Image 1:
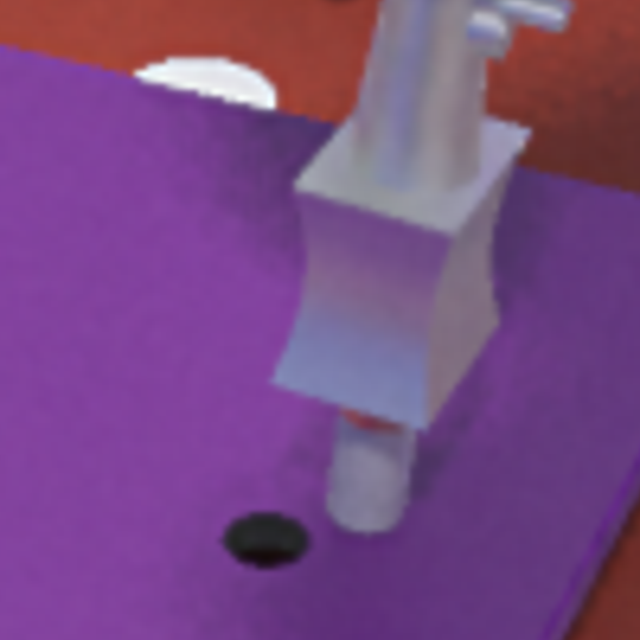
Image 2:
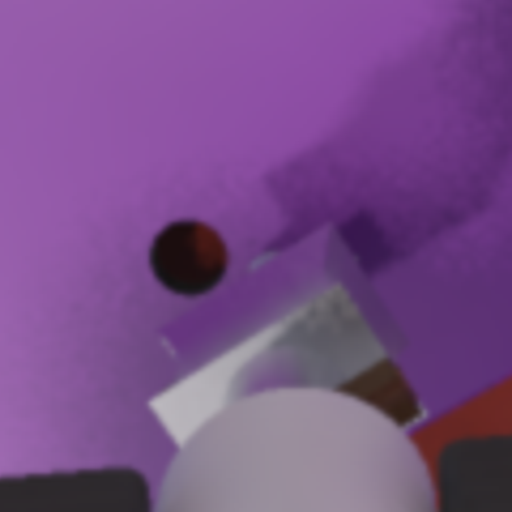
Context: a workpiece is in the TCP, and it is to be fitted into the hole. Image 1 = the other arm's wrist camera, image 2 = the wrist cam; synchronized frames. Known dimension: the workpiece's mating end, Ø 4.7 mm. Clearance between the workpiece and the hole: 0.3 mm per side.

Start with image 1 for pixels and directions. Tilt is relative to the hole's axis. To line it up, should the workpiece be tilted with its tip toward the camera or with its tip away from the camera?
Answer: Tilt it 3.5° with its tip away from the camera.

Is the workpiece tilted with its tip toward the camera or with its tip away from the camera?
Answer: It's tilted 3.5° with its tip toward the camera.

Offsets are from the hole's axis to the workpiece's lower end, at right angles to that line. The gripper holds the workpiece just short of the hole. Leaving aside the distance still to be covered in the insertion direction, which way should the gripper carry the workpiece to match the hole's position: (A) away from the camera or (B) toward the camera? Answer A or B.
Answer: B

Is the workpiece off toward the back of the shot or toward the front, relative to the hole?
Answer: Toward the back

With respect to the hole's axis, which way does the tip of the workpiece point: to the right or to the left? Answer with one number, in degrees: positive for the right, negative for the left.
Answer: -4.9

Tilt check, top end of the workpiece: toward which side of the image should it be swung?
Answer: Left
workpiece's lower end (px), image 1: [364, 510]
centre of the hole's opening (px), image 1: [266, 539]
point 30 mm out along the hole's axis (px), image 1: [270, 88]
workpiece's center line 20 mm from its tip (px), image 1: [406, 211]
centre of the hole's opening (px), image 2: [188, 257]
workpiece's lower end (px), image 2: [279, 282]
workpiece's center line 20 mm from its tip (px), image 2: [287, 388]
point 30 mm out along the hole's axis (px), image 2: [120, 421]
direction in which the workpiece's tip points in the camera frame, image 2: [-0.07, -0.17, 0.98]
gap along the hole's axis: 0.4 mm
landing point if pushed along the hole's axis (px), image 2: [280, 281]
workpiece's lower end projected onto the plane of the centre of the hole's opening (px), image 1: [364, 515]
